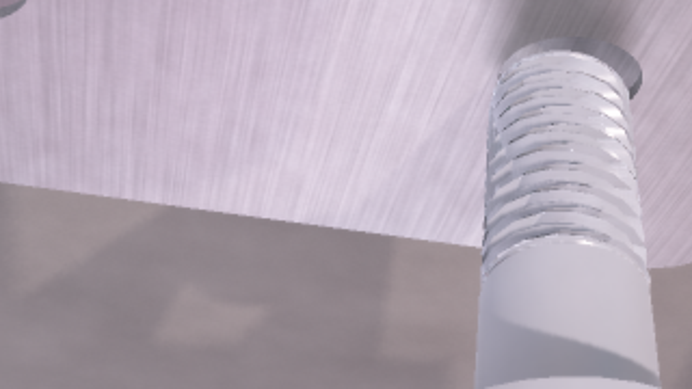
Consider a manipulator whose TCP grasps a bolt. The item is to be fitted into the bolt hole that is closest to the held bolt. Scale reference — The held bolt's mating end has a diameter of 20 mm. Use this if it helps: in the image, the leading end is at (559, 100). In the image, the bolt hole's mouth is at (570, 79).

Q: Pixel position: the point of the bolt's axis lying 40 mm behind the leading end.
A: (566, 371)
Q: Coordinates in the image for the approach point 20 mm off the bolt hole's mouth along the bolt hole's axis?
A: (574, 215)
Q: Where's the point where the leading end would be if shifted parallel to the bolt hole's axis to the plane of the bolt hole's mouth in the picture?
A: (559, 86)
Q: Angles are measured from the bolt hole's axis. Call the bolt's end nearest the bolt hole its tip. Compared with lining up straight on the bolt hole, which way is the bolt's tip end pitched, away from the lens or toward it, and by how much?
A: Away from the lens, 14°
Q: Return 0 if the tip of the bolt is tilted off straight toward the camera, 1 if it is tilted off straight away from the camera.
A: 1
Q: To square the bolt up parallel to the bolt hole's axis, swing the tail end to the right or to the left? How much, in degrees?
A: 0 degrees
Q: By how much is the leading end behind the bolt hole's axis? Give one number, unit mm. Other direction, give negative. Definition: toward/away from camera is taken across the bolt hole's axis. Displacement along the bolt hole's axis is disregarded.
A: 2
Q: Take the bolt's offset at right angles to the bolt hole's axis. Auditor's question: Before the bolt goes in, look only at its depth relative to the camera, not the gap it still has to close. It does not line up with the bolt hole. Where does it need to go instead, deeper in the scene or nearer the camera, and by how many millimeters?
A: Nearer the camera, 2 mm
